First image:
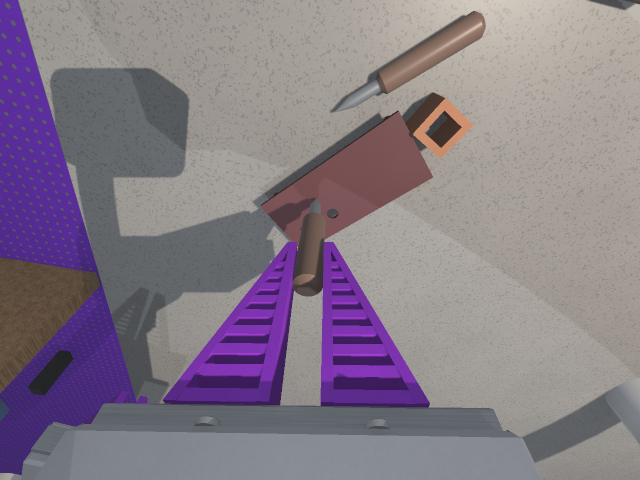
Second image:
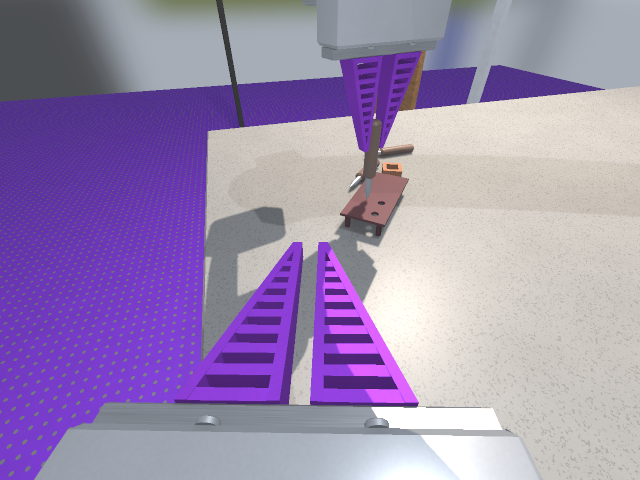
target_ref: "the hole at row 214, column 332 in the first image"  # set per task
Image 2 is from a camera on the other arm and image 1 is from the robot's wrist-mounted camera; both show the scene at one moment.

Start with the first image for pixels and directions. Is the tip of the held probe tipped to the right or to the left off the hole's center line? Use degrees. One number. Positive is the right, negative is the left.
0.8
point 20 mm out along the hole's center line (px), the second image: (384, 183)
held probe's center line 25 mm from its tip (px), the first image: (314, 222)
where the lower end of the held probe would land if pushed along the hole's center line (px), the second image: (366, 200)
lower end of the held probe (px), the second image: (366, 199)
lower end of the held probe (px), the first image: (316, 199)
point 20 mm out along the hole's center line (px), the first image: (332, 232)
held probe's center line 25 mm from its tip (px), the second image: (369, 175)
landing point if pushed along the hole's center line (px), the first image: (316, 198)
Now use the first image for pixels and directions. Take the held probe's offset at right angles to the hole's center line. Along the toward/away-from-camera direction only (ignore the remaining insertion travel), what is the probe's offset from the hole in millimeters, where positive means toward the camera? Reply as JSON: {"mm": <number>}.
{"mm": 10}
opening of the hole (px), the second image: (381, 202)
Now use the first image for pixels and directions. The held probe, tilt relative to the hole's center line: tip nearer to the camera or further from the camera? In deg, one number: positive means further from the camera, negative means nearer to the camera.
0.0
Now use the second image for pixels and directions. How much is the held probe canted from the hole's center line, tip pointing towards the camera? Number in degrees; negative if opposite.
-0.5
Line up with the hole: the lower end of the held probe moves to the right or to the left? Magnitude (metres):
right, 0.014 m
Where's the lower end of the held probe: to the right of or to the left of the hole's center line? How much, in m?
left, 0.014 m
